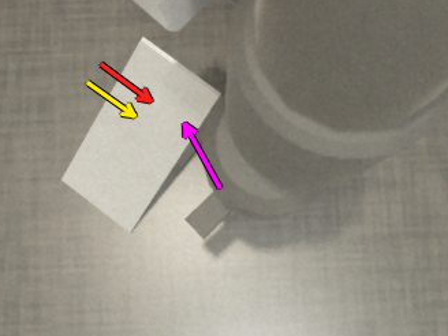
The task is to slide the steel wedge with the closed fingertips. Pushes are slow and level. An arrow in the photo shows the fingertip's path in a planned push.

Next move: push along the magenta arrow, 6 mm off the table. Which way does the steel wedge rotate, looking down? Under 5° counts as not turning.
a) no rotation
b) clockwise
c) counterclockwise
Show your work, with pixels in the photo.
The push goes from (219, 187) to (185, 124).
In the photo, it goes mostly up.
The center of mass is at (152, 125). Projected to the push's height, it's at (154, 129).
The push's line passes right of the center of mass.
Pushing up, right of the center of mass, turns it counterclockwise.
Answer: c
